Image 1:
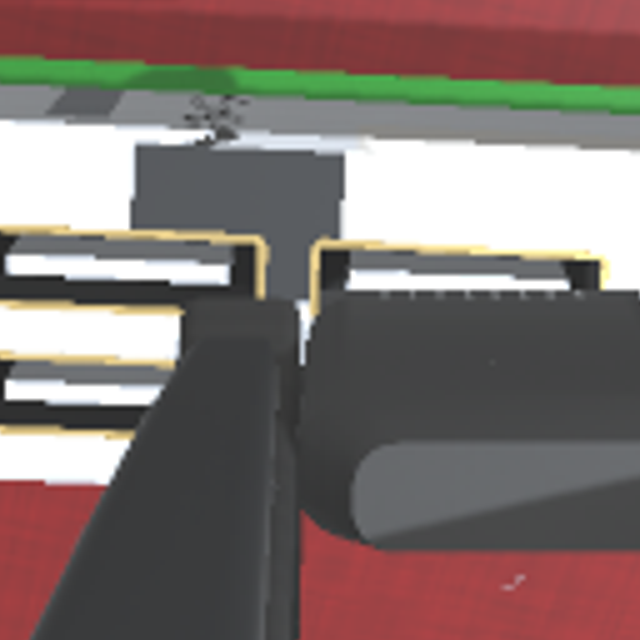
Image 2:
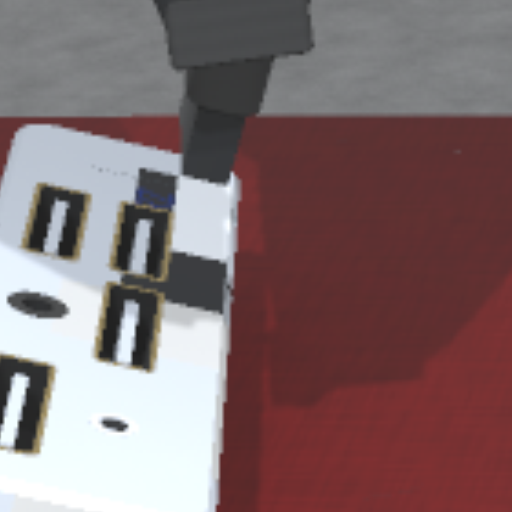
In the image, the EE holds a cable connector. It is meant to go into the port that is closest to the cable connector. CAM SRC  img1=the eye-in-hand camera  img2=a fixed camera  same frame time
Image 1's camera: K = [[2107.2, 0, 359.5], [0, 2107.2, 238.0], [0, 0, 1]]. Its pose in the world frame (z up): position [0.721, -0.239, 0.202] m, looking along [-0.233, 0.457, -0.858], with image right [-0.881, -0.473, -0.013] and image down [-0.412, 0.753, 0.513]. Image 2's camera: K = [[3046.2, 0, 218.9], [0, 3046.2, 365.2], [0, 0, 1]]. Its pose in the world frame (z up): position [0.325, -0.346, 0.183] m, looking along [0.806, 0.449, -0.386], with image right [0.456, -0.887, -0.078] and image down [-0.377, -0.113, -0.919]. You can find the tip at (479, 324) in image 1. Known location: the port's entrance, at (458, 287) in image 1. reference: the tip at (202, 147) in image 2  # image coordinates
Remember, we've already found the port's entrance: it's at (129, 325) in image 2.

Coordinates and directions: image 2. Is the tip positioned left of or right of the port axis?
Right

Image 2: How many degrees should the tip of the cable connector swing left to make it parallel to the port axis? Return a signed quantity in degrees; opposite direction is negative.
-1

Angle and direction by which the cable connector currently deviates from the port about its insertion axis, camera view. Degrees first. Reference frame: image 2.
3° counterclockwise

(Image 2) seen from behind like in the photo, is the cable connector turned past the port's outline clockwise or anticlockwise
anticlockwise

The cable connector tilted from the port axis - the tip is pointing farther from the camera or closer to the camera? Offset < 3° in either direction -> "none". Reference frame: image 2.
none
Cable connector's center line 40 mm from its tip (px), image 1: (515, 477)
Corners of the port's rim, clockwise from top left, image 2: (111, 283), (159, 294), (149, 370), (98, 358)
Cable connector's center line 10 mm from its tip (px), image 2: (220, 78)
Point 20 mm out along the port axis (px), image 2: (160, 193)
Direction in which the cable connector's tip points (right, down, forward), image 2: [-0.24, 0.89, 0.38]
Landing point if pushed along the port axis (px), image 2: (158, 332)
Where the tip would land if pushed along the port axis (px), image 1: (463, 247)
